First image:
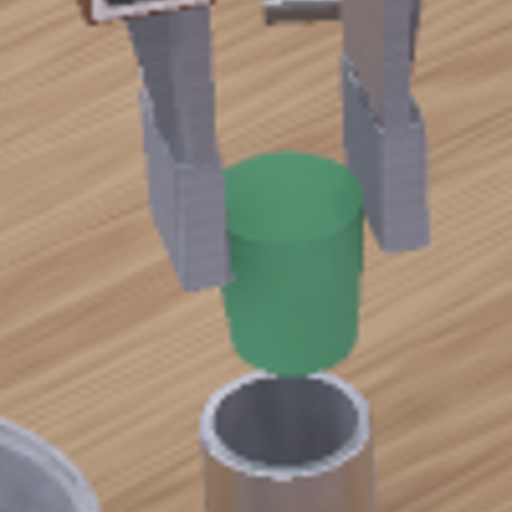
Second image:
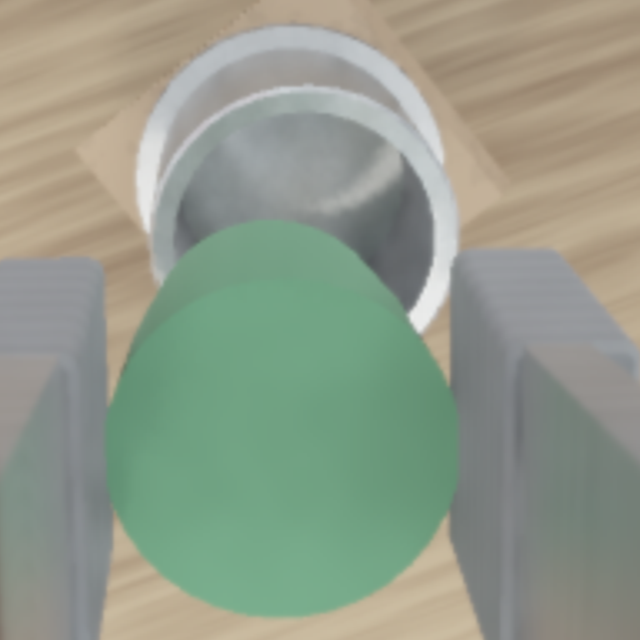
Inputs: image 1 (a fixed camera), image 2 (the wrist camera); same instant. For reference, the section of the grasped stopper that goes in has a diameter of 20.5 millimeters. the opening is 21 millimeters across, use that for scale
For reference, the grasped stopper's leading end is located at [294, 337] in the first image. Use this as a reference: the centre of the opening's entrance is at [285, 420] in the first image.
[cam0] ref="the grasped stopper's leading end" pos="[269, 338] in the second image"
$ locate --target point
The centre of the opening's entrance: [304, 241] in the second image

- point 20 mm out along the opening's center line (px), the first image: [278, 308]
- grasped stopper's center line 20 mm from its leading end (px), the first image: [286, 222]
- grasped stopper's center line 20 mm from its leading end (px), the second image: [279, 428]
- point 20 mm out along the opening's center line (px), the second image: [319, 308]
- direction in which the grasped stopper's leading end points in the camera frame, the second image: [-0.02, -0.21, 0.98]
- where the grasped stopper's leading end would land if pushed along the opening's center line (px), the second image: [265, 300]
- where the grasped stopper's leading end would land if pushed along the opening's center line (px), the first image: [298, 396]
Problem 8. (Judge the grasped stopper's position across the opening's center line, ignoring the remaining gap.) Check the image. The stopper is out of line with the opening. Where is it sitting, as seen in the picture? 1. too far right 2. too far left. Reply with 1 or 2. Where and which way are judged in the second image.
2
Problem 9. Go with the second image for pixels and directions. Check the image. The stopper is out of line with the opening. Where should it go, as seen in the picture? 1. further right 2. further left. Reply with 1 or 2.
1
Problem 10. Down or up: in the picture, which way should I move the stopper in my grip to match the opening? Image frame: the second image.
up
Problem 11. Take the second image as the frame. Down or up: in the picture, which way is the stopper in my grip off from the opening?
down
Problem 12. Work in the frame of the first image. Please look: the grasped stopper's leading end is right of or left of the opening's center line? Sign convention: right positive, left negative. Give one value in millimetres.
2.0
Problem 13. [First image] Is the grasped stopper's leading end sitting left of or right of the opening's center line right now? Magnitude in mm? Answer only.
right, 2.0 mm
